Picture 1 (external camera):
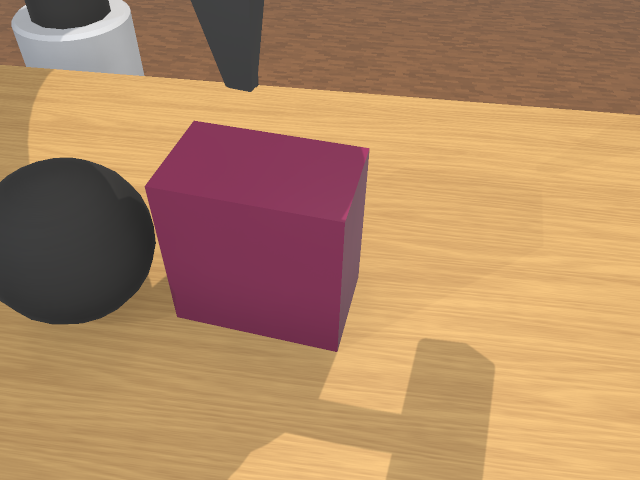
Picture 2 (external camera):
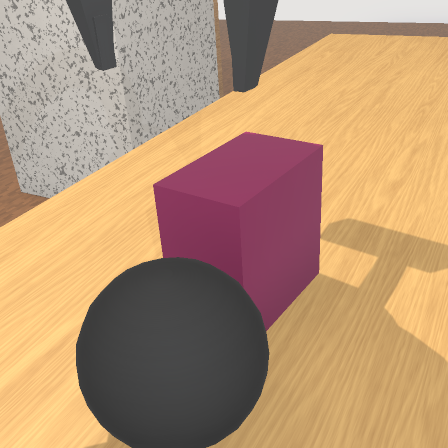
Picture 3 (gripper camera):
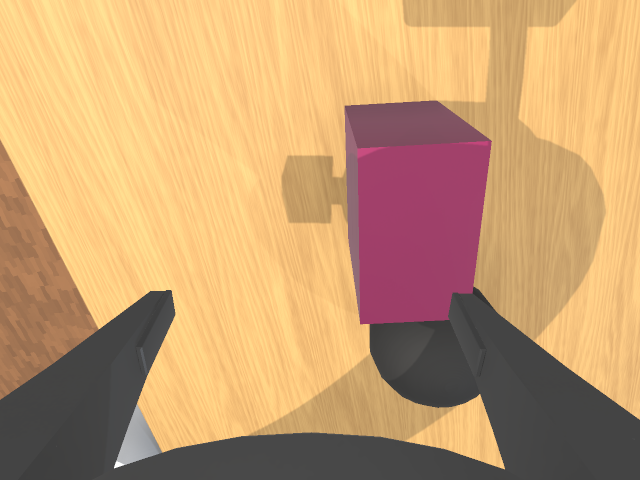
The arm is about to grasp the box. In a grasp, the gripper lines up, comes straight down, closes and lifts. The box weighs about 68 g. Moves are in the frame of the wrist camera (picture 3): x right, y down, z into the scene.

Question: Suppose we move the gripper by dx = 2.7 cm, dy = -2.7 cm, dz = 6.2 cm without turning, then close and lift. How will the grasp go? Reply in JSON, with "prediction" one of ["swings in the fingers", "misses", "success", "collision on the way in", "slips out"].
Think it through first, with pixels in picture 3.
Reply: Open fingertips: (278, 223) and (467, 225)
Their height above the table: 4.6 cm
Way in: clear.
The fingers overlap it by 3.1 cm from their tips.
Width at the pads: 4.5 cm
Once gripped, the pads press on it head-on.
Weight: about 68 g
Center of mass: (401, 203), 0.8 cm horizontally from the middle of where it's gripped
The pads can hold that.
Answer: {"prediction": "success"}
